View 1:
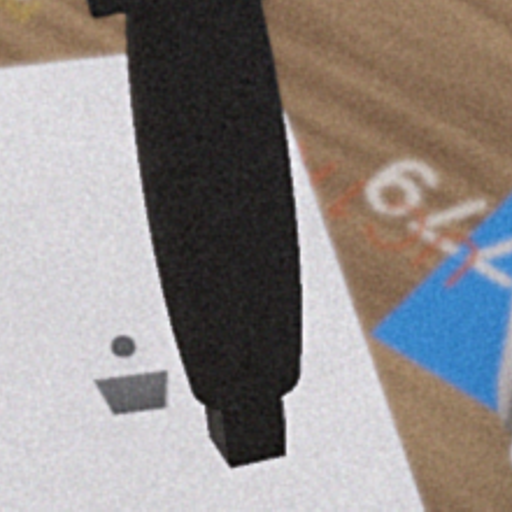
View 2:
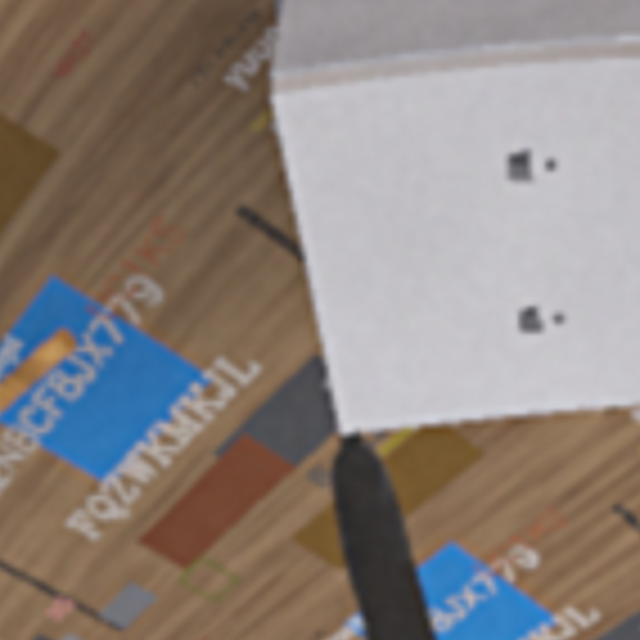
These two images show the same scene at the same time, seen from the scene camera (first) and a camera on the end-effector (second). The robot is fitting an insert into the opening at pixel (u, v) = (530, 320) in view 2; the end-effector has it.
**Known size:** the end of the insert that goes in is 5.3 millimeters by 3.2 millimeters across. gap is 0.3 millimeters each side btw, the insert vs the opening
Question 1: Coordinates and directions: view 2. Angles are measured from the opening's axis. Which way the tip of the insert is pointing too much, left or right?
It points too much to the left.
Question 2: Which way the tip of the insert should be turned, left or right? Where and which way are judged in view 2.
It should be turned to the right.
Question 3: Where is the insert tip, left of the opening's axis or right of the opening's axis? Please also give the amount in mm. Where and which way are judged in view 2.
30.0 mm left
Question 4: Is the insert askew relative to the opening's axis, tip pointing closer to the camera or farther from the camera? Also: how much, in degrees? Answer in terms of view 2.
8 deg farther
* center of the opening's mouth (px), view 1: (135, 393)
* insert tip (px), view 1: (252, 446)
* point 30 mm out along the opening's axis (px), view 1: (157, 123)
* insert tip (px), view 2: (351, 446)
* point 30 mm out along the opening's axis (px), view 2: (557, 426)
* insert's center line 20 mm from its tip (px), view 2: (368, 516)
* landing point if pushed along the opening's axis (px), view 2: (348, 339)
